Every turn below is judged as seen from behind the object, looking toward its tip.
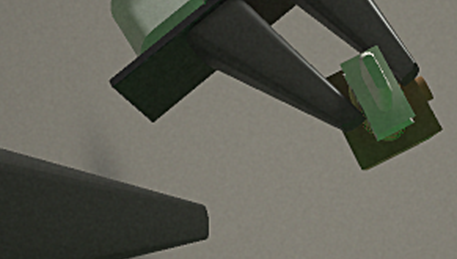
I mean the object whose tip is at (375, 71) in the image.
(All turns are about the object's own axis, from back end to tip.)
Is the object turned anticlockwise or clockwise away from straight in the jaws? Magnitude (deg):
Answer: Anticlockwise, 14°
